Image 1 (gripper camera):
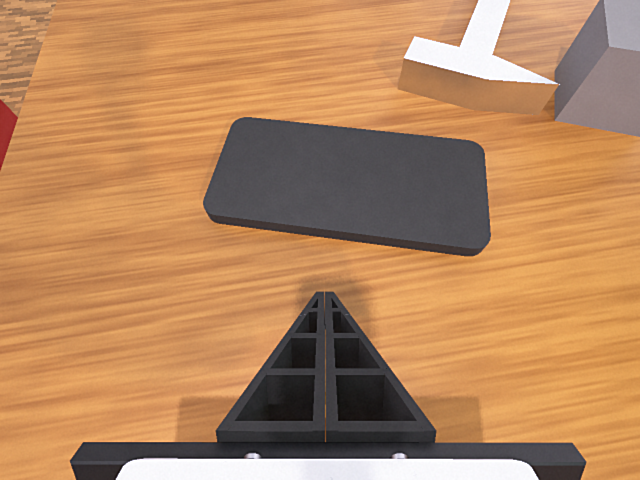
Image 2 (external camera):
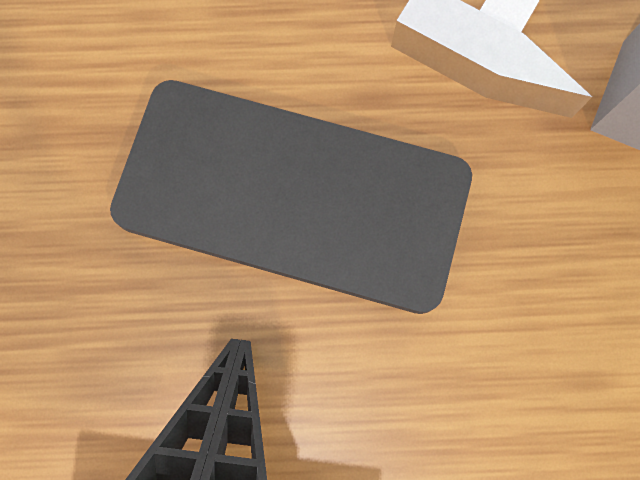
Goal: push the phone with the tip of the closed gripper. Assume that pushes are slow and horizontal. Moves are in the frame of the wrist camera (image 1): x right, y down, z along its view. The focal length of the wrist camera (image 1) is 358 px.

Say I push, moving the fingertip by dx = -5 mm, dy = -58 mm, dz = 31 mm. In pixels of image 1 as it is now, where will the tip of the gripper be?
(315, 189)

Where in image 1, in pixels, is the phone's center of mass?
(348, 180)

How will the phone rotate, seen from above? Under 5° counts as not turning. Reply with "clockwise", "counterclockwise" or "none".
clockwise
